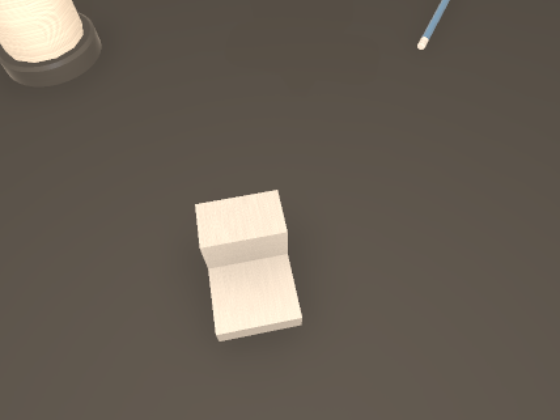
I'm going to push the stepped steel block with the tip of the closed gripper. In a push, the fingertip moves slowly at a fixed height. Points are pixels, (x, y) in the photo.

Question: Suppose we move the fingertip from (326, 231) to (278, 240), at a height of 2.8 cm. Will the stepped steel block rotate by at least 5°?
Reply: No
